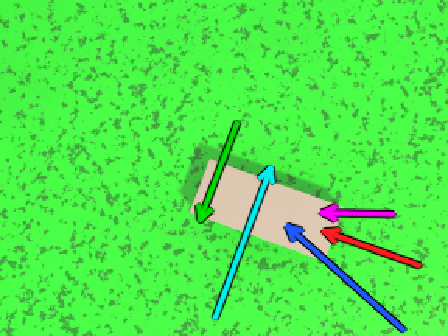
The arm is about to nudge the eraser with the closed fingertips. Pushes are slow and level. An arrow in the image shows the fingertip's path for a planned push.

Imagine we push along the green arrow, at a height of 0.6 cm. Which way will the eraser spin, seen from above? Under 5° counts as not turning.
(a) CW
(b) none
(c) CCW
c
